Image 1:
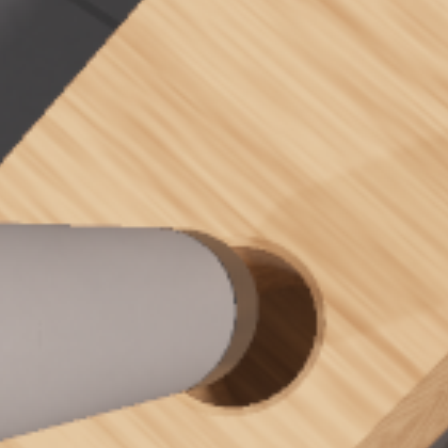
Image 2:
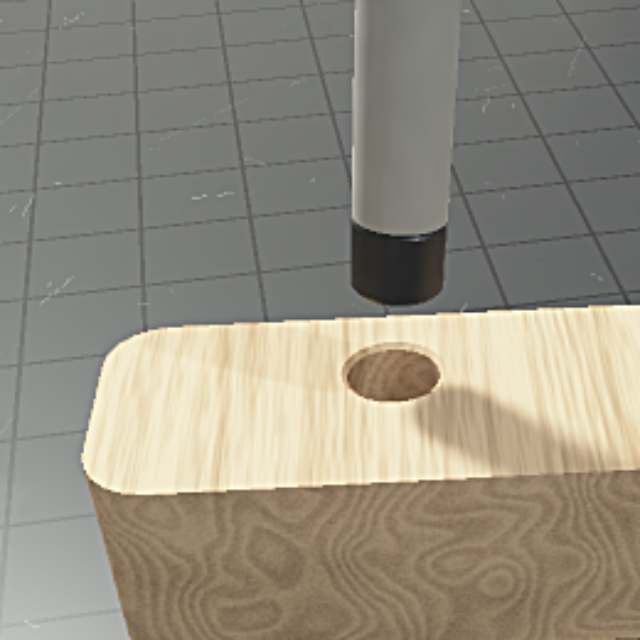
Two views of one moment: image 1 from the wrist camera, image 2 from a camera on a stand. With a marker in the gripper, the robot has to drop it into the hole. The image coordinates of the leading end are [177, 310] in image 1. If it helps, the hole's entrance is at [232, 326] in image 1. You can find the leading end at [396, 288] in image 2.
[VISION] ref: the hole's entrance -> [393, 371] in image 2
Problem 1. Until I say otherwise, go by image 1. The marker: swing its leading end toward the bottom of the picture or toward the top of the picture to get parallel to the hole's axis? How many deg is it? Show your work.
Leading end at [177, 310]
50 mm back along its center line: [44, 325]
If it were straight, that would be at [35, 239]
The difference has a component of 85.9 px toward the bottom of the picture
At about 12.67 px/mm, that's 85.9 / 12.67 = 6.8 mm
Its tail end leans asin(6.8 / 50) = 8° that way, so its leading end points toward the top of the picture
=> Down, 8 degrees
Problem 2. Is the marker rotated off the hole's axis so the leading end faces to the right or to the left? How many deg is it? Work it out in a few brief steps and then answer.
Leading end at [177, 310]
50 mm back along its center line: [44, 325]
If it were straight, that would be at [35, 239]
The difference has a component of 8.2 px to the right
At about 12.33 px/mm, that's 8.2 / 12.33 = 0.7 mm
Its tail end leans asin(0.7 / 50) = 1° that way, so its leading end points to the left
=> Left, 1 degree
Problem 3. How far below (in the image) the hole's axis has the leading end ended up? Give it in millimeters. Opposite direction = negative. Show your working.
Leading end at [177, 310], hole at [232, 326]
Gap along the axis ≈ 17.7 mm
Pushed straight in, it lands at [215, 329]
Its miss has a component of 2.1 px toward the bottom of the picture
Scale that way ≈ 9.56 px/mm
Offset = 2.1 / 9.56 = 0.2 mm
=> +0.2
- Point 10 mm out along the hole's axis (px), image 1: [212, 315]
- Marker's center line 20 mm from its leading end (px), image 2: [401, 173]
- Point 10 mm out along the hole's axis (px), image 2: [390, 323]
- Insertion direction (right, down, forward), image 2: [0.02, 0.72, 0.70]
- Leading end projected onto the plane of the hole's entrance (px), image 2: [401, 374]
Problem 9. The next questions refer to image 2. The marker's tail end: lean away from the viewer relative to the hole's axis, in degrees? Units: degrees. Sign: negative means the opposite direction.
+6
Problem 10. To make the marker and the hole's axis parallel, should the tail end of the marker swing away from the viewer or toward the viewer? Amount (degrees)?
Toward, 6 degrees
